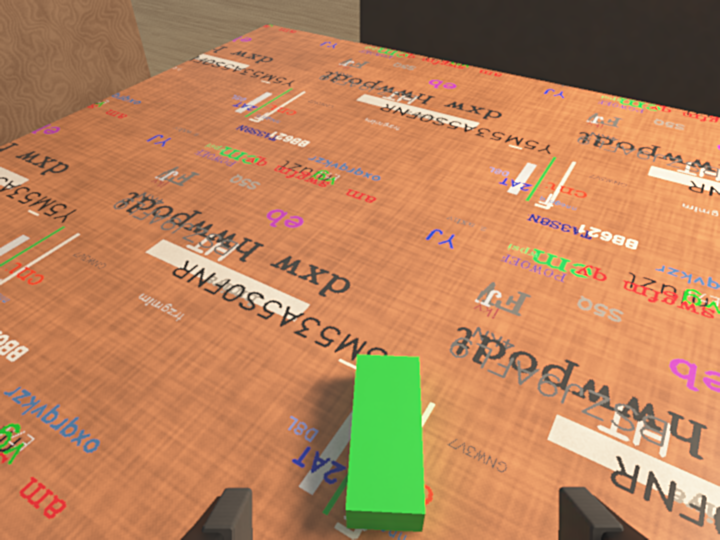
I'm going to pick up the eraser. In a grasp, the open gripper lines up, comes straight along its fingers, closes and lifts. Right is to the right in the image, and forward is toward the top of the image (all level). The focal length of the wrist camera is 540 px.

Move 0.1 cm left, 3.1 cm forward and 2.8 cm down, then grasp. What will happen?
It's held firmly, and lifts cleanly.
